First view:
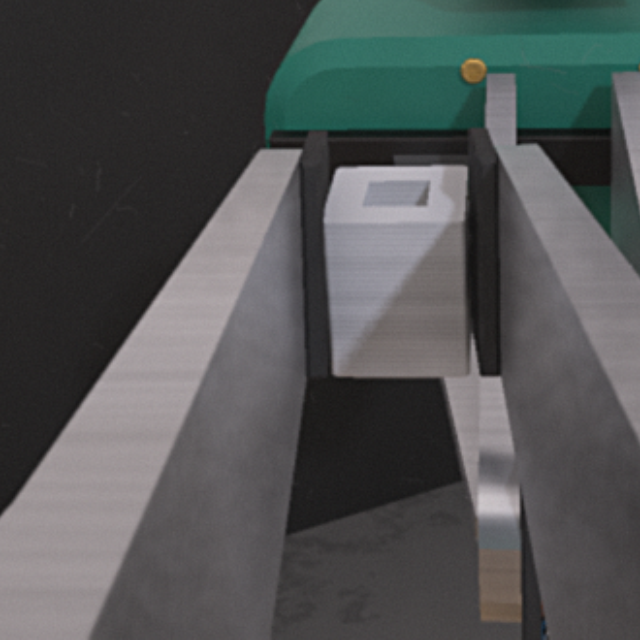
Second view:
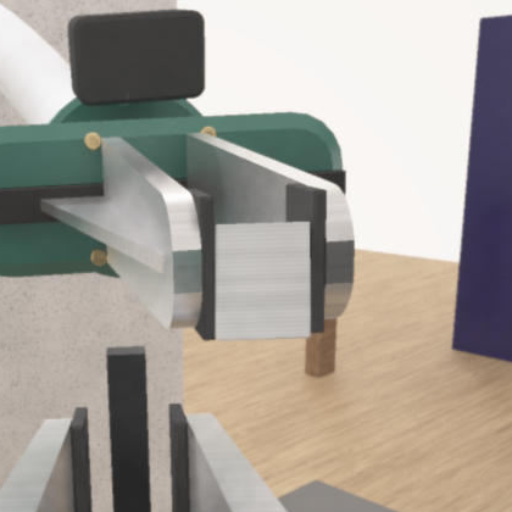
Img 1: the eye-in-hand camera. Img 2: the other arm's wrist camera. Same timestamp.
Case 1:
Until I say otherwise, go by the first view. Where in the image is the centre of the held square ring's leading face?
[405, 343]
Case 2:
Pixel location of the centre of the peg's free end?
[602, 341]
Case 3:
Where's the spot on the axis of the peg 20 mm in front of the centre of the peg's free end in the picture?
[602, 161]
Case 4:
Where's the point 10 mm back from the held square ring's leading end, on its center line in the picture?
[400, 258]
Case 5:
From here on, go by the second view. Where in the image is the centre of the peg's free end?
[125, 350]
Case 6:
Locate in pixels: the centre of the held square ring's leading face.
[256, 335]
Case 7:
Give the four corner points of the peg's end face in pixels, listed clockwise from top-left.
[106, 347], [144, 345], [145, 353], [106, 355]
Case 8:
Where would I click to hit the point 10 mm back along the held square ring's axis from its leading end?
[255, 272]
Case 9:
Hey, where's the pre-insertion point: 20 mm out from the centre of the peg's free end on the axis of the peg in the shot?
[120, 220]
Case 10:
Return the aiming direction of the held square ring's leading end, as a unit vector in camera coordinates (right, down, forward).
[0.03, 0.99, 0.11]
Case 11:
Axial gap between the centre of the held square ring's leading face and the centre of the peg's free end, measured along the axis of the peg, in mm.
0.9 mm
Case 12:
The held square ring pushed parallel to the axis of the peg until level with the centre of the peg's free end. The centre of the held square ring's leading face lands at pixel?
[256, 341]
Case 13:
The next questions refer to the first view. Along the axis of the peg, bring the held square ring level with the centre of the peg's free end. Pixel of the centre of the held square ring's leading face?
[405, 350]
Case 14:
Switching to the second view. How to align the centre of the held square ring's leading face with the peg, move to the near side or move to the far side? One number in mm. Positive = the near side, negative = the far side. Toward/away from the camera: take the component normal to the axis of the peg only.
4.8
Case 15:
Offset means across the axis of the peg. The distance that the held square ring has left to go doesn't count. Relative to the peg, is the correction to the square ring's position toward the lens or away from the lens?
Toward the lens
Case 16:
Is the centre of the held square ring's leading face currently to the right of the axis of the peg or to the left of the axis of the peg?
right
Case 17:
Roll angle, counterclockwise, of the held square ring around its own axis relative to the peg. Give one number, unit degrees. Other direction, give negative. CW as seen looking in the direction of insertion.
0
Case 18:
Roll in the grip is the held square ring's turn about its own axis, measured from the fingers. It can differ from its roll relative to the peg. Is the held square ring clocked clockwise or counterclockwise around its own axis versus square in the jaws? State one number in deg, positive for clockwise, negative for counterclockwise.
5
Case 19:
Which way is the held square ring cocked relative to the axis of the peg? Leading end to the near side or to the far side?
near side
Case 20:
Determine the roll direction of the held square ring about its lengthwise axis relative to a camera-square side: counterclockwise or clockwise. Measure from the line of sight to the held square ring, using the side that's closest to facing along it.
counterclockwise
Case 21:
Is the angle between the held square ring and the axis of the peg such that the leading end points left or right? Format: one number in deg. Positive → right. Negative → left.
0
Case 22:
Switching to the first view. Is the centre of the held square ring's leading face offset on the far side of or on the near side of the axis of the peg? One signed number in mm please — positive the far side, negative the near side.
-2.9
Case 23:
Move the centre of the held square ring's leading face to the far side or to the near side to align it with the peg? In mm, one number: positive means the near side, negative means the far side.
-2.9
